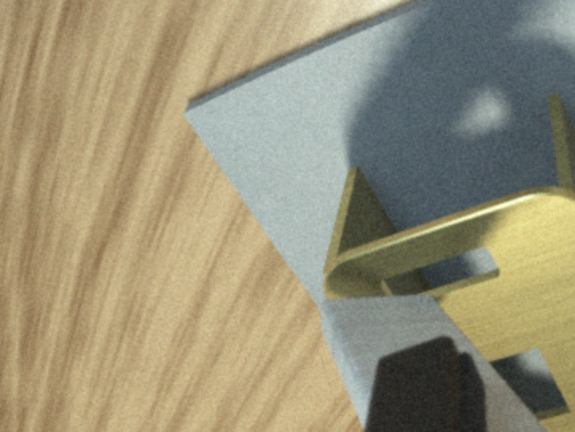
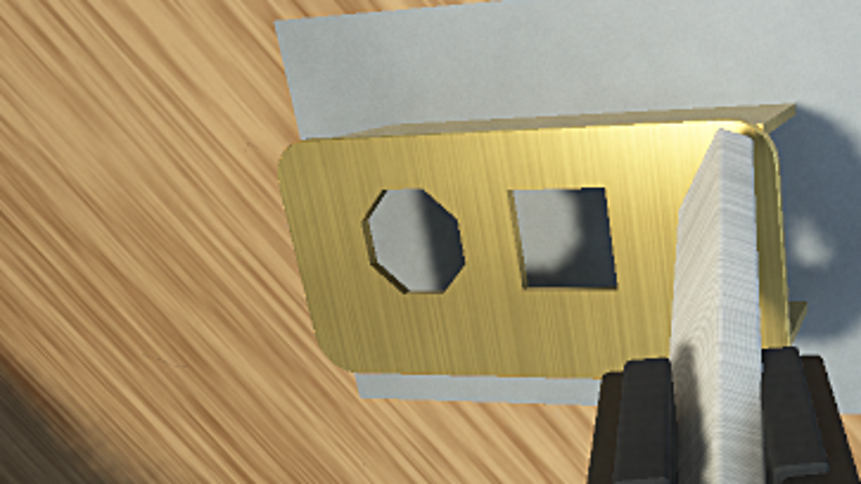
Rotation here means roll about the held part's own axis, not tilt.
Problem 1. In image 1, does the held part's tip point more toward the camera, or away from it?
Away

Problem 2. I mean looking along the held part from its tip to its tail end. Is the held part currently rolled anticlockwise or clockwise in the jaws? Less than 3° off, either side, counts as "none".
Anticlockwise

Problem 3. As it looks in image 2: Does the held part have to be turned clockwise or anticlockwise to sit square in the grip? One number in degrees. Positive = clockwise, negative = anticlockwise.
-24
